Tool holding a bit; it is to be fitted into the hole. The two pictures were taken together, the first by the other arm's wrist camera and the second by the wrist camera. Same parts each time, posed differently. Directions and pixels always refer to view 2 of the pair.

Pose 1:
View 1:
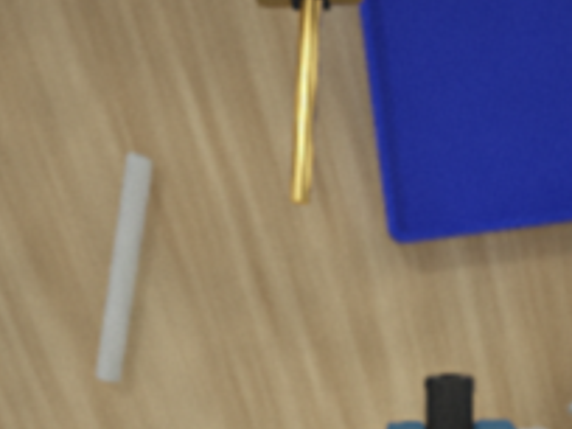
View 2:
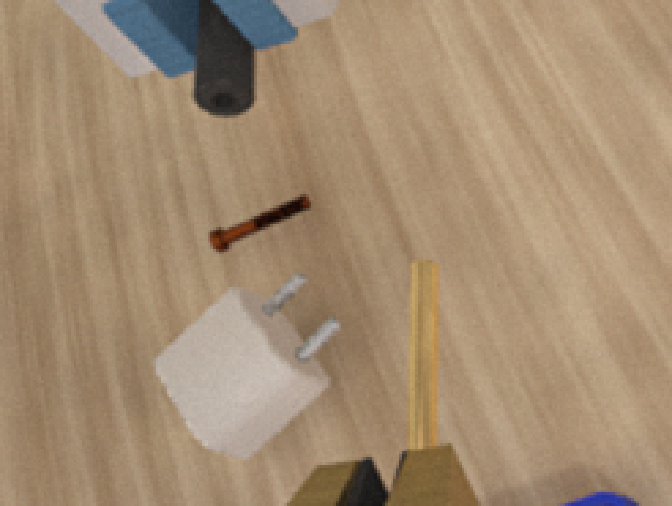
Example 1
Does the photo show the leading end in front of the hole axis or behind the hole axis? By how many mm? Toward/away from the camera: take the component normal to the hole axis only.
in front, 4.5 mm

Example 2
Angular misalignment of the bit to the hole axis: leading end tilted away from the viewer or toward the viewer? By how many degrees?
toward, 3 degrees
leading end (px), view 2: (425, 263)
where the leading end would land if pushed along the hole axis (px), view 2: (404, 79)

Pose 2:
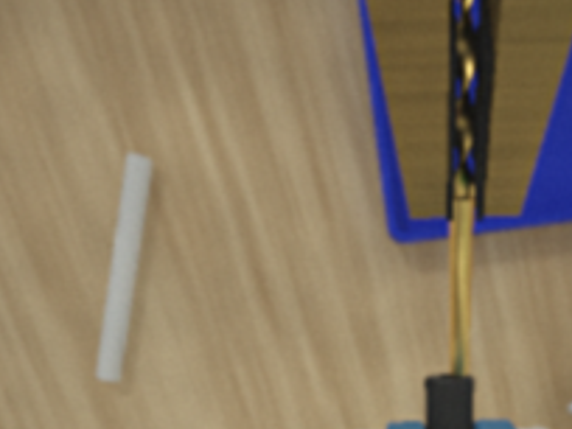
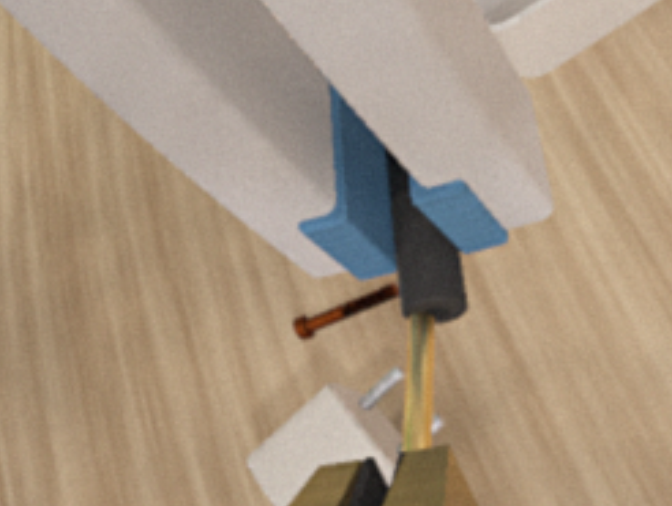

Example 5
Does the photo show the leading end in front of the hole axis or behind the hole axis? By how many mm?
0.0 mm

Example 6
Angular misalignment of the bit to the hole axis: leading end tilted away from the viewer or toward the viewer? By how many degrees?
away, 21 degrees
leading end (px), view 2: (422, 319)
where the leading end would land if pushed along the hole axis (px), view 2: (421, 314)

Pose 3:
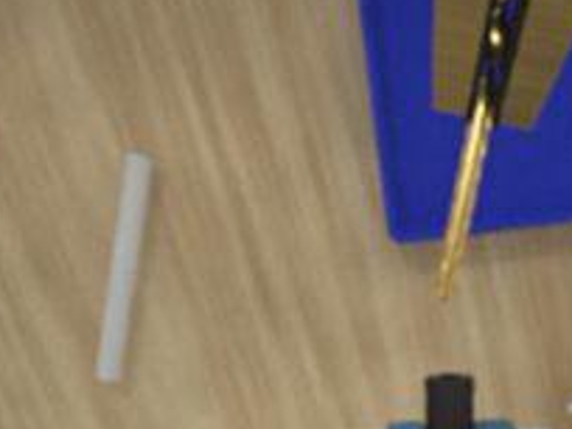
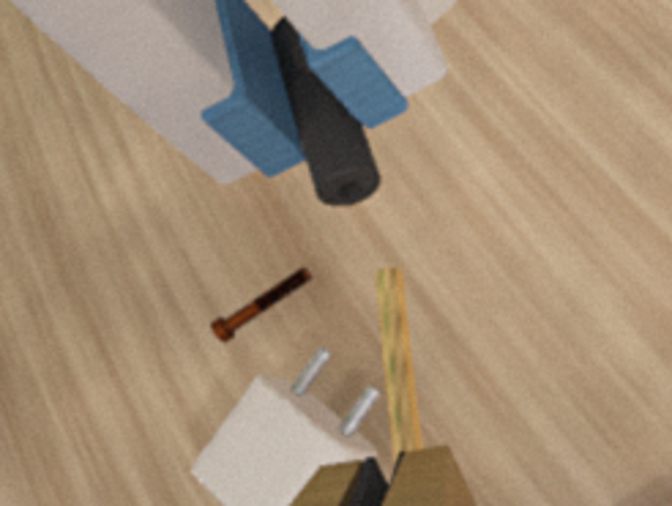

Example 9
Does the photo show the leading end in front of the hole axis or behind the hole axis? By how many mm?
behind, 0.9 mm

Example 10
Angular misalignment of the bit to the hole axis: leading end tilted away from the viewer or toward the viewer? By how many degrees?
0 degrees
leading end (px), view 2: (388, 271)
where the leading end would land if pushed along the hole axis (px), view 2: (360, 190)
